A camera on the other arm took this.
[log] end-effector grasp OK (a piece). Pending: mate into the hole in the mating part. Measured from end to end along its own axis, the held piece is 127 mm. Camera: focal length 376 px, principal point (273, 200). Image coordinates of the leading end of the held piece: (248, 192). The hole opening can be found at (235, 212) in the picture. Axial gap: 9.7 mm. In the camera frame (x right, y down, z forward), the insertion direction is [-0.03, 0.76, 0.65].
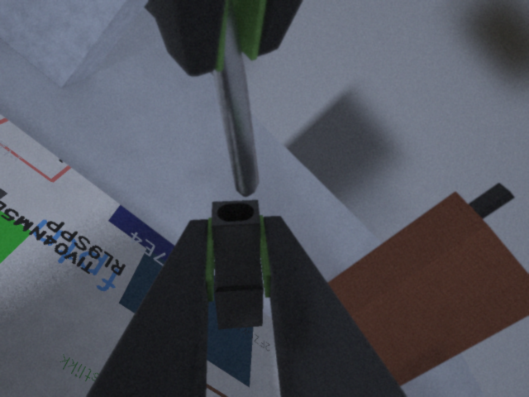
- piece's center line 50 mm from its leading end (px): (227, 61)
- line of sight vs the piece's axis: 45 deg
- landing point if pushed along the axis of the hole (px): (248, 211)

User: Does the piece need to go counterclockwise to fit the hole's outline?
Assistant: No

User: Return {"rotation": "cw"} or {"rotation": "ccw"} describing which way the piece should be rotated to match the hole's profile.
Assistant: {"rotation": "cw"}

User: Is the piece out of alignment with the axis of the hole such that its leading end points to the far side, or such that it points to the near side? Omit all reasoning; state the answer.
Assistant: far side

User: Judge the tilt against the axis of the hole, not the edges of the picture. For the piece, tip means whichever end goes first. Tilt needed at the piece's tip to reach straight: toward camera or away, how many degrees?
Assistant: Toward, 6°

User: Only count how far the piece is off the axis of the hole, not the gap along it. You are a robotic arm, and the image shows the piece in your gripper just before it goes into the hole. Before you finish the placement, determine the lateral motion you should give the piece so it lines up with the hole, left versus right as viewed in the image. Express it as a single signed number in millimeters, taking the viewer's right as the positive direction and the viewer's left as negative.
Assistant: -5 mm

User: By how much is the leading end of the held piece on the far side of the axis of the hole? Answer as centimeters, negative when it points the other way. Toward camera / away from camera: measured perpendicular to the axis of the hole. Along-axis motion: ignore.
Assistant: 0.0

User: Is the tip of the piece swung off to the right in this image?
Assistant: Yes.

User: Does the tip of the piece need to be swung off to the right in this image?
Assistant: No.
